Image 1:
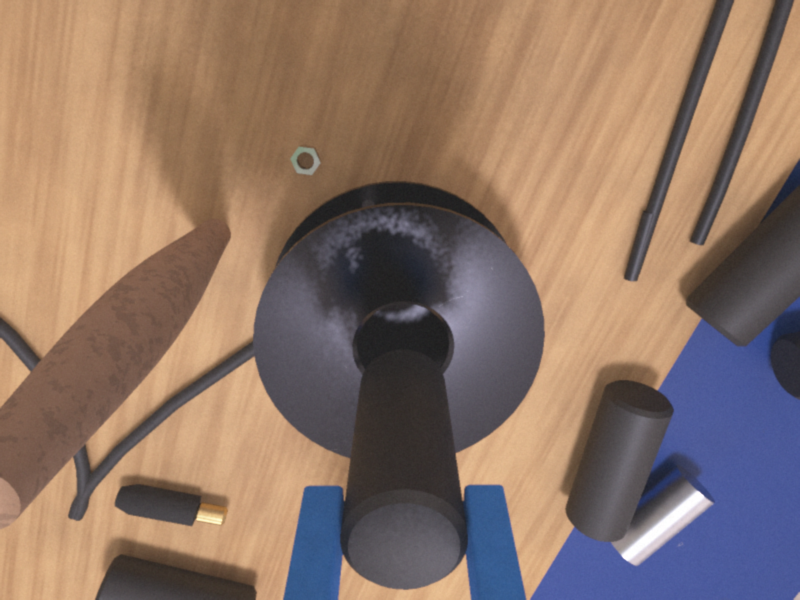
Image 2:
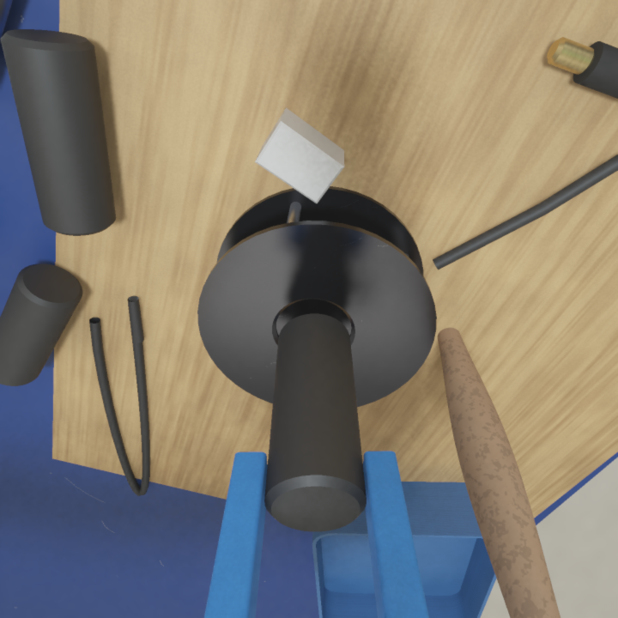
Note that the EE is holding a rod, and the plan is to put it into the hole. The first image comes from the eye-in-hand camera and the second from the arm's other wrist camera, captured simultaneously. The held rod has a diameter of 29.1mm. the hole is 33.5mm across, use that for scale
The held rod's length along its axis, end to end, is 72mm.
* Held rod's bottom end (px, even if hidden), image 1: [402, 385]
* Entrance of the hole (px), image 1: [403, 348]
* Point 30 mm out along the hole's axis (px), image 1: [408, 394]
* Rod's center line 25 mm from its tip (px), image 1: [403, 426]
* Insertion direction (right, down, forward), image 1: [-0.05, -0.39, 0.92]
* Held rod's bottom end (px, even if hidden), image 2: [314, 338]
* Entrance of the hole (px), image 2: [313, 332]
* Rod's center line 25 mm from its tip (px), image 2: [314, 384]
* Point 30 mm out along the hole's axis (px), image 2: [309, 381]
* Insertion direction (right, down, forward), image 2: [0.05, -0.58, 0.81]
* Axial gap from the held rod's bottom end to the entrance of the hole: 12.7 mm
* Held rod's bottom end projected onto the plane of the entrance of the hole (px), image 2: [315, 319]
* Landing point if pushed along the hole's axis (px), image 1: [401, 366]

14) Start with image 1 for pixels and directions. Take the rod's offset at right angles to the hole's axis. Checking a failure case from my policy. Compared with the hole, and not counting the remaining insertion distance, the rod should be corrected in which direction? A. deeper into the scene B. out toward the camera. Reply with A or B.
B

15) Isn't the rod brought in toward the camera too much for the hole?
No

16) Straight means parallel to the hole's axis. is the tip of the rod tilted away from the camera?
yes

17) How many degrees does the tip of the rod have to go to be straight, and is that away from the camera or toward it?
2°, toward the camera
